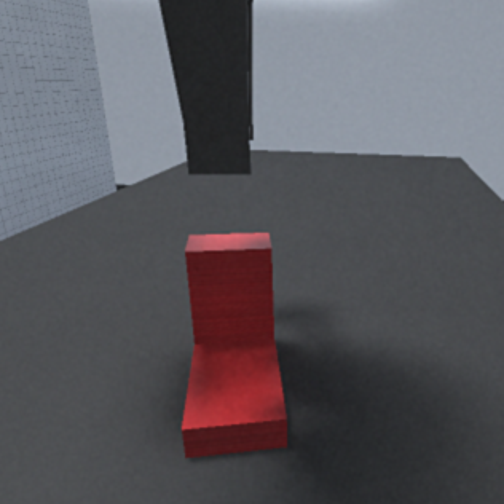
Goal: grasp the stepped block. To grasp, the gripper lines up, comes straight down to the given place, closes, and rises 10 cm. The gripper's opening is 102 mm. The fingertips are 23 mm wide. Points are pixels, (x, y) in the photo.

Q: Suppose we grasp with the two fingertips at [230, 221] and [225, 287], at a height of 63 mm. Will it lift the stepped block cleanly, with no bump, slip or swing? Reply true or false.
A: true
